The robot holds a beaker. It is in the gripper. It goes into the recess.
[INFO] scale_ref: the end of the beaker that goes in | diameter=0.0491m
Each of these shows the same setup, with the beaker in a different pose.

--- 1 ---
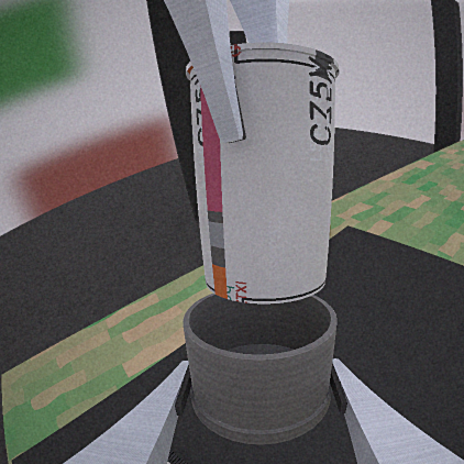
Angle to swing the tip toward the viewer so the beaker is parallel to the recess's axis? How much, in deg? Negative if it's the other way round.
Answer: 0
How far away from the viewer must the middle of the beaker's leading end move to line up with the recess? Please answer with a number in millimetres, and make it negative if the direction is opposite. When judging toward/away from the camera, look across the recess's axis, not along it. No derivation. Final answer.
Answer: -7.5
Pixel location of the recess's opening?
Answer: (259, 313)
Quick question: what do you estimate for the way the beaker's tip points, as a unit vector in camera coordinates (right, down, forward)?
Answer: [0.02, 0.95, 0.31]
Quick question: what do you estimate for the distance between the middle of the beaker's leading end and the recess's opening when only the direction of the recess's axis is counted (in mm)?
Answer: 12.6

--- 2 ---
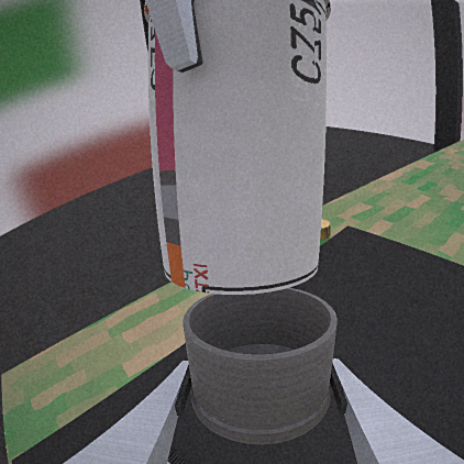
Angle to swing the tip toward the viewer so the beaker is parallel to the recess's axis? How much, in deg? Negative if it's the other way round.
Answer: 0
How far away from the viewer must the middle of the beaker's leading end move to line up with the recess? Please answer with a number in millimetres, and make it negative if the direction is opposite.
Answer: 16.6
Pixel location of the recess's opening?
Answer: (259, 313)
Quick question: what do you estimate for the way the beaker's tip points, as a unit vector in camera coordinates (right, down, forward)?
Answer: [0.01, 0.95, 0.32]
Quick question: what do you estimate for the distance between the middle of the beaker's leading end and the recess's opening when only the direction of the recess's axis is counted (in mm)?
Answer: 27.0

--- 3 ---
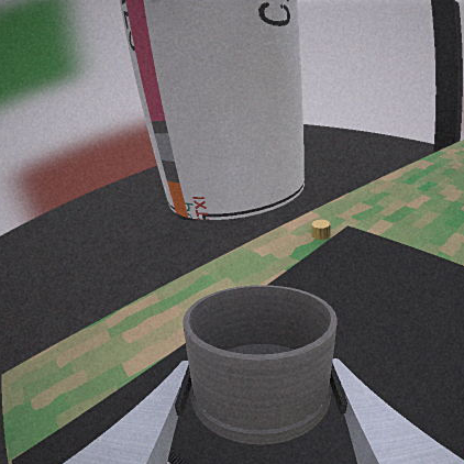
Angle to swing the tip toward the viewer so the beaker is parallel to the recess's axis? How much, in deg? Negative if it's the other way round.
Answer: 18
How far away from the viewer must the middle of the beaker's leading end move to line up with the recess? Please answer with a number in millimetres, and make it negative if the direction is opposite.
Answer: -0.8
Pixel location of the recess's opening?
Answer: (259, 313)
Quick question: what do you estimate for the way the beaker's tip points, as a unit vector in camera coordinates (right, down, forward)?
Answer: [0.10, 0.80, 0.59]
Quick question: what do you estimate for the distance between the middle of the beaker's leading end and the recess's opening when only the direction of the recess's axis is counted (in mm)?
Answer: 50.2
